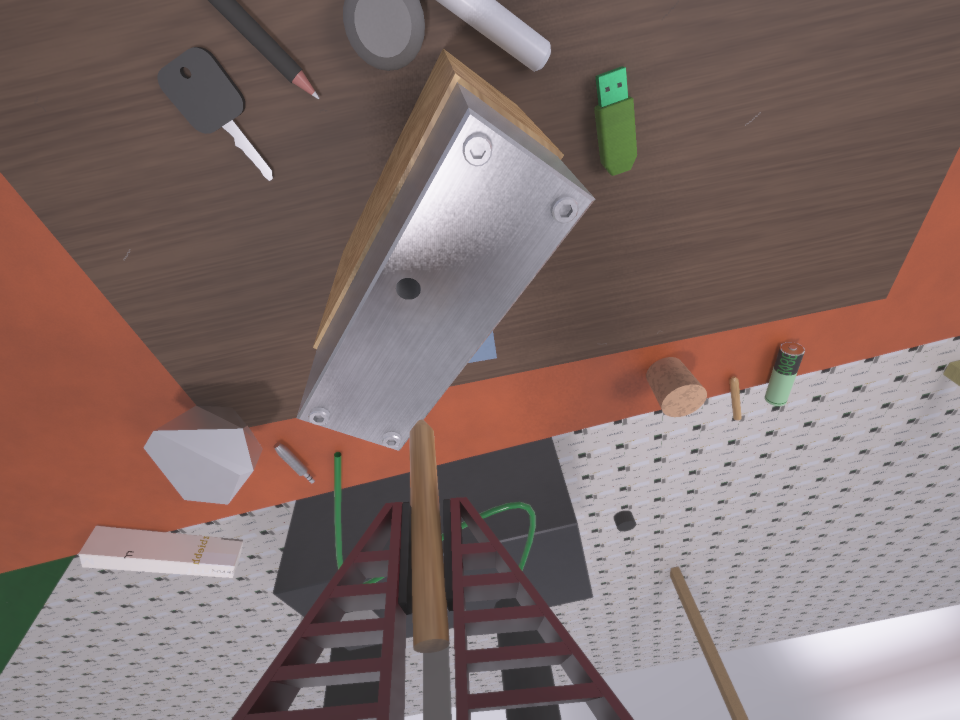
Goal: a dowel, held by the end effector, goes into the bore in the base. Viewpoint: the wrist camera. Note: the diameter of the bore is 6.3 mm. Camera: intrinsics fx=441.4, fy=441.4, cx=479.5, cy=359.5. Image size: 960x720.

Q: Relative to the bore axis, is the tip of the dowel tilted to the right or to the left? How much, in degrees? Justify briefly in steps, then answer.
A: Tip at [421, 422]
30 mm back along its center line: [426, 539]
If it were straight, that would be at [421, 539]
The difference has a component of 5.5 px to the right
At about 5.32 px/mm, that's 5.5 / 5.32 = 1.0 mm
Its tail end leans asin(1.0 / 30) = 2° that way, so its tip points to the left
Answer: Left, 2°
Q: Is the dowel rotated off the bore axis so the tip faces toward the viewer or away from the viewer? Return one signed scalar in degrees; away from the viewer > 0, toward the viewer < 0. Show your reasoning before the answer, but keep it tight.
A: Tip at [421, 422]
30 mm back along its center line: [426, 539]
If it were straight, that would be at [421, 539]
The difference has a component of 0.5 px away from the viewer
At about 2.8 px/mm, that's 0.5 / 2.8 = 0.2 mm
Its tail end leans asin(0.2 / 30) = 0° that way
Answer: 0
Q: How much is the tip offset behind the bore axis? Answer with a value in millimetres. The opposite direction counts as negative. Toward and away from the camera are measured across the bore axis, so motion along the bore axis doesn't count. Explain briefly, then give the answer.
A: Tip at [421, 422], bore at [408, 288]
Gap along the axis ≈ 25.3 mm
Pushed straight in, it lands at [421, 357]
Its miss has a component of 68.0 px away from the viewer
Scale that way ≈ 3.07 px/mm
Offset = 68.0 / 3.07 = 22.1 mm
Answer: 22.1
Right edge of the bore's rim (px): [420, 289]
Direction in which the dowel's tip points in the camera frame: [-0.14, -0.63, 0.76]
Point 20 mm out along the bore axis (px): [406, 334]
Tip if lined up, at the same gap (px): [405, 349]
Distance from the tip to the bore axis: 22.5 mm
